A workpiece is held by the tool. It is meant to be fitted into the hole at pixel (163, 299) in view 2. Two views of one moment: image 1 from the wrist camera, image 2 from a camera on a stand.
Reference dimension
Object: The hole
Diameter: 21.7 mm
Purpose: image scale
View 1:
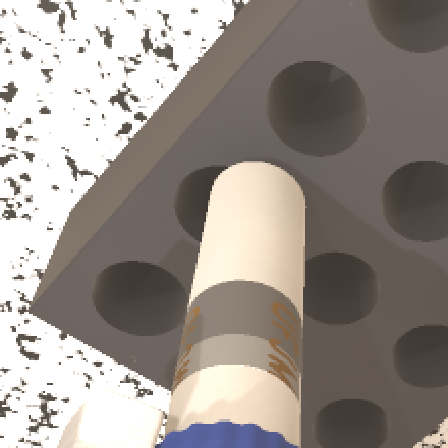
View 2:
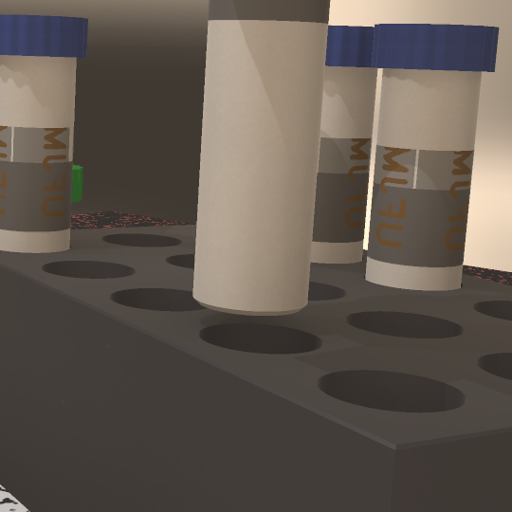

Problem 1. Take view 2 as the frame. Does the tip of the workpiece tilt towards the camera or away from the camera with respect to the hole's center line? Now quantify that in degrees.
0.0 degrees
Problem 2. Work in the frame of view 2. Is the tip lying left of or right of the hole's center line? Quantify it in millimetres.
16 mm right
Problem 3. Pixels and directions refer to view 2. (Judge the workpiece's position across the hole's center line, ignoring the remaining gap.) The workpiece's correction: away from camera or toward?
Away from the camera.
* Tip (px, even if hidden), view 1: [258, 202]
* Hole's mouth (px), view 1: [317, 110]
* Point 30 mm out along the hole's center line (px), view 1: [316, 169]
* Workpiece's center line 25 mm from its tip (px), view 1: [252, 258]
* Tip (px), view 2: [249, 304]
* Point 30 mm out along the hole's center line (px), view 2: [170, 150]
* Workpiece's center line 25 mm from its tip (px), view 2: [258, 168]
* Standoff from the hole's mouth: 4 mm
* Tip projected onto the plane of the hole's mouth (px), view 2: [247, 325]
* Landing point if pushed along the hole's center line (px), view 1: [259, 194]
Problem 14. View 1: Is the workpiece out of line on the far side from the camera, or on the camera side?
On the far side from the camera, 22 mm.
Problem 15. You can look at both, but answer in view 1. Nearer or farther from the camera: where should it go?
nearer
